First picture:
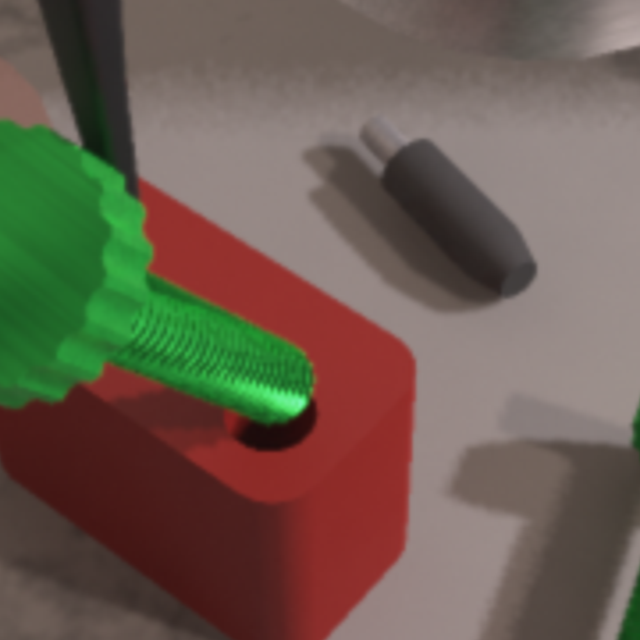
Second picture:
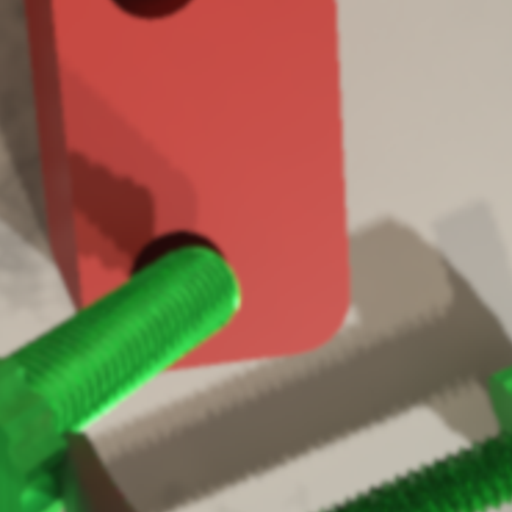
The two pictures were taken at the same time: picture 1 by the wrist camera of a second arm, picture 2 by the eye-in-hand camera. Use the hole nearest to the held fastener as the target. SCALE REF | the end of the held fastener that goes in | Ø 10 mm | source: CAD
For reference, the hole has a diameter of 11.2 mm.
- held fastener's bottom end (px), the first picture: (277, 383)
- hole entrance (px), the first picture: (270, 413)
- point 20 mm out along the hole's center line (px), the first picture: (265, 307)
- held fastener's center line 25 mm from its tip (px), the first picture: (180, 340)
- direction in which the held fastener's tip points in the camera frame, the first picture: [0.31, 0.20, 0.93]
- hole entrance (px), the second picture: (178, 278)
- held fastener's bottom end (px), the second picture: (198, 289)
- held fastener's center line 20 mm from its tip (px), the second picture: (118, 342)
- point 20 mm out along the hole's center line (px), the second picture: (212, 329)
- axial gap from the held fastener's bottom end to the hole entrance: 4.9 mm
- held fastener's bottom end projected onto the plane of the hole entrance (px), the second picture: (190, 278)
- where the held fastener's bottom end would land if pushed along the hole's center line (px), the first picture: (278, 407)
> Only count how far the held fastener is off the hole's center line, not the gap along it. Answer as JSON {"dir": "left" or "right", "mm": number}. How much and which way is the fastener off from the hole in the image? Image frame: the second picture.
{"dir": "right", "mm": 1.3}
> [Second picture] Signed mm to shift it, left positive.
1.3 mm
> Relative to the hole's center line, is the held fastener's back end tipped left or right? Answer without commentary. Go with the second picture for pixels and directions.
left
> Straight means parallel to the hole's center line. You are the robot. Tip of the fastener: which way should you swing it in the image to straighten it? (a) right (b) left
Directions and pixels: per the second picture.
b
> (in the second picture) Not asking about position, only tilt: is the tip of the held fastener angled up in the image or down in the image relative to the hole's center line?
up
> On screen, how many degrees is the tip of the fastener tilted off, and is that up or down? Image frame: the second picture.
3°, up
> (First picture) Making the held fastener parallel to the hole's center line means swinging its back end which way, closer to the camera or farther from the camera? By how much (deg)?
25° farther
